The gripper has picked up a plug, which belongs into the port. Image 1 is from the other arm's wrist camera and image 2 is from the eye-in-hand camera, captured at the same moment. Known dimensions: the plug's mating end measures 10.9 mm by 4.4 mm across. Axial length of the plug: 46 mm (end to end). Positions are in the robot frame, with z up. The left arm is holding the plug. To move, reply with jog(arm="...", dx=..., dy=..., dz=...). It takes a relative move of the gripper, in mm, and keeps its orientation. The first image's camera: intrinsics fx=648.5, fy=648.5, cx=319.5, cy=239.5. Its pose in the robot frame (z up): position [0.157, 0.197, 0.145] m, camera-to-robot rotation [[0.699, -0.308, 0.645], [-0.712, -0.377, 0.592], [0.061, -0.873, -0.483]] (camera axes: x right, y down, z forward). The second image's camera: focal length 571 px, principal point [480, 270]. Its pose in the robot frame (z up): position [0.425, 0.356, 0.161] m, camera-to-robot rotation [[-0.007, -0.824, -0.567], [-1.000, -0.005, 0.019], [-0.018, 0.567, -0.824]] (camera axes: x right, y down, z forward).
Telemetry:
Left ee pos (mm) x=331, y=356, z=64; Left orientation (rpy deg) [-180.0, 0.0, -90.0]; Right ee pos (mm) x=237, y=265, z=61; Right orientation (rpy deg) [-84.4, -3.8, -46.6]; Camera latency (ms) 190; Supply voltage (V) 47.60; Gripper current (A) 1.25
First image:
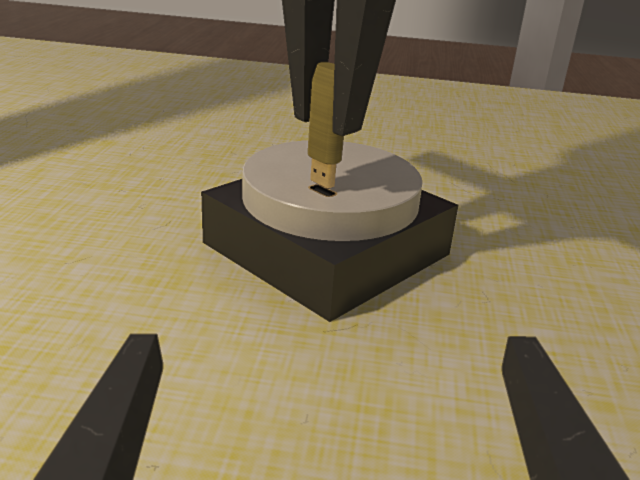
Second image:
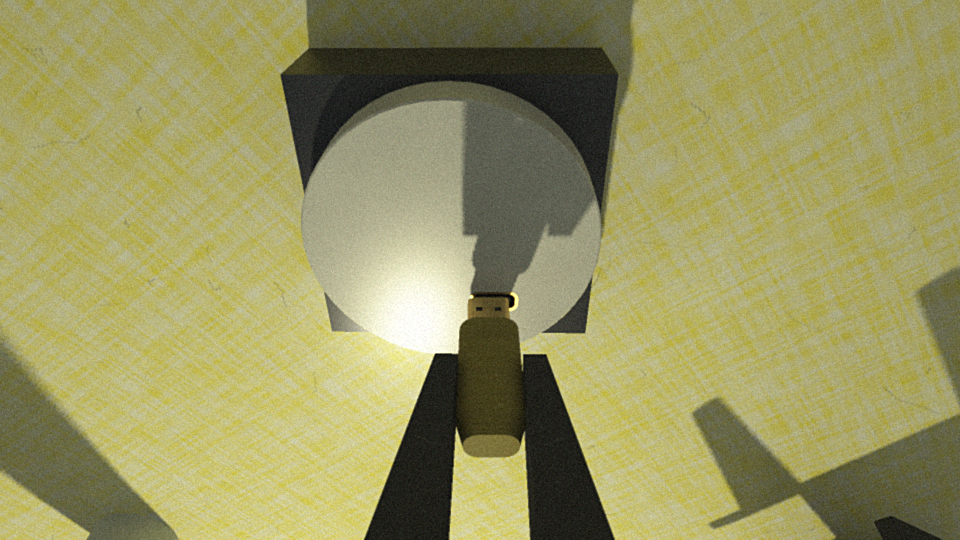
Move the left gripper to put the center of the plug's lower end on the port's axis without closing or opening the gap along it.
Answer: jog(arm="left", dx=-1, dy=-2, dz=0)

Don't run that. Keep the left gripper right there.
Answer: jog(arm="left", dx=0, dy=0, dz=0)
